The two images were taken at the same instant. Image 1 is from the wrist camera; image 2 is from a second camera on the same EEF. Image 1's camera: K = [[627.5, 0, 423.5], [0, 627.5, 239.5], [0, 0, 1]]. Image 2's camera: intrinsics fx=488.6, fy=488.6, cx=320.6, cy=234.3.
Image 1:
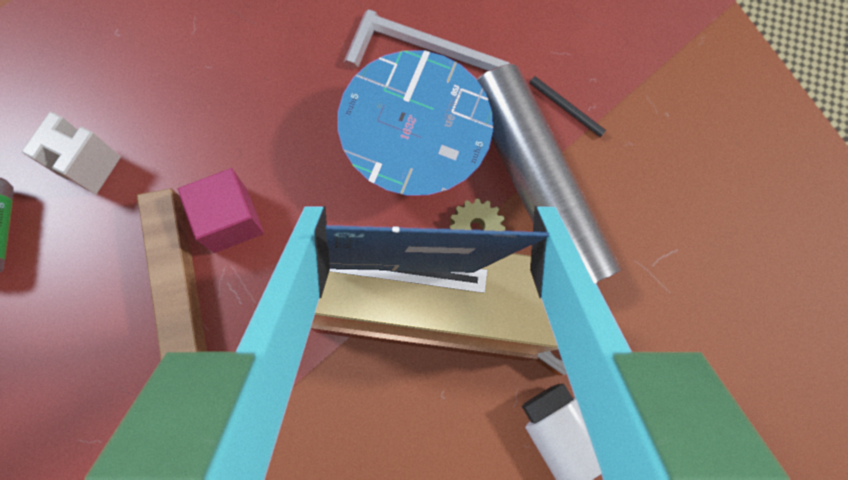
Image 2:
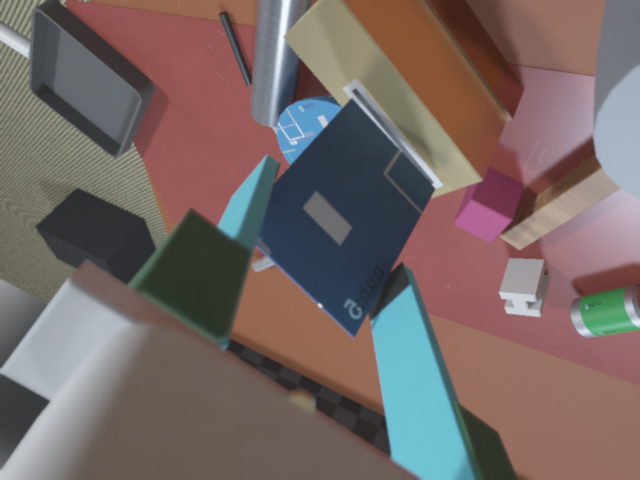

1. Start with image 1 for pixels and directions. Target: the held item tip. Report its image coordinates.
(402,270)
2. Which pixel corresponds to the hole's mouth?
(405,270)
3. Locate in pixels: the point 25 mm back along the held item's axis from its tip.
(410,261)
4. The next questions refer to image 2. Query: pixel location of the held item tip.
(394,144)
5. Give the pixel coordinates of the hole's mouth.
(394,138)
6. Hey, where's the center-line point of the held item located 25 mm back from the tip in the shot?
(371,177)
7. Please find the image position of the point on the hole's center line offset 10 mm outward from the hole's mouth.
(386,153)
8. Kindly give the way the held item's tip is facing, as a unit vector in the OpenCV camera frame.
[0.46, -0.64, 0.62]
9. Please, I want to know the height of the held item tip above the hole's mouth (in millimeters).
3
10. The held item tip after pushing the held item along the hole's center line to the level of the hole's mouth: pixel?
(397,139)
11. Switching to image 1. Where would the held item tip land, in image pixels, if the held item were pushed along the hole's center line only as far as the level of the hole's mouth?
(402,271)
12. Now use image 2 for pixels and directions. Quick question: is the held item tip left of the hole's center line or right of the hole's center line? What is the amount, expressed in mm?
1 mm right
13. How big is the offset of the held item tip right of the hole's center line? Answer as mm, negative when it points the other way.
1
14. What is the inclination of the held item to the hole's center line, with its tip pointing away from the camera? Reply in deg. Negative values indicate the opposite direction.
5
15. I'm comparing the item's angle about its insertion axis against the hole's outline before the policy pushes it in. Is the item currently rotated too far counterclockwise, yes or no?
Yes.
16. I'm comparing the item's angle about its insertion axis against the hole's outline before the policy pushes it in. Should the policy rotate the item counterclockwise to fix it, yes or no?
No.
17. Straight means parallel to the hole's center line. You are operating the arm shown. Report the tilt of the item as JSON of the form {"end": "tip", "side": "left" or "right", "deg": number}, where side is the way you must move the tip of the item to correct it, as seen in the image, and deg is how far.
{"end": "tip", "side": "left", "deg": 3}
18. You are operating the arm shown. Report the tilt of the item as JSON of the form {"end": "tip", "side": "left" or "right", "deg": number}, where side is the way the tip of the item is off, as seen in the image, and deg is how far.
{"end": "tip", "side": "right", "deg": 3}
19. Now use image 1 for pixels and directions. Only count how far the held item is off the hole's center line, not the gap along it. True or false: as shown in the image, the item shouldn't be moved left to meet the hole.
True
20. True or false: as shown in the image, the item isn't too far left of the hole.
False
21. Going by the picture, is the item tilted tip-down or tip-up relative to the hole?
tip-up
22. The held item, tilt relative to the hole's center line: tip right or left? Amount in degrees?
5 deg left
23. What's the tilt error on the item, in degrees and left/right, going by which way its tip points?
5° left
